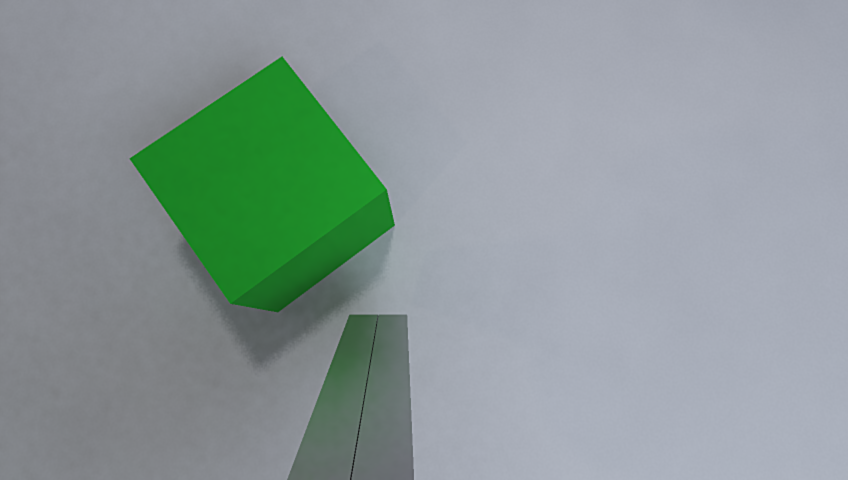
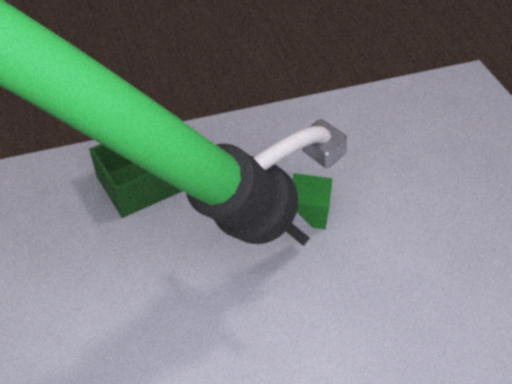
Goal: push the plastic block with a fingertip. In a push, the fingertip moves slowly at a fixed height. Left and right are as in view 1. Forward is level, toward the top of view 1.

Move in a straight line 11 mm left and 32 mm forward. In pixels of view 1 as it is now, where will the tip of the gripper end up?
(337, 206)

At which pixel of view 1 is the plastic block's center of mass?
(279, 196)

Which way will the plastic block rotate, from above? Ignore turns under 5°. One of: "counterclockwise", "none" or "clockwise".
counterclockwise
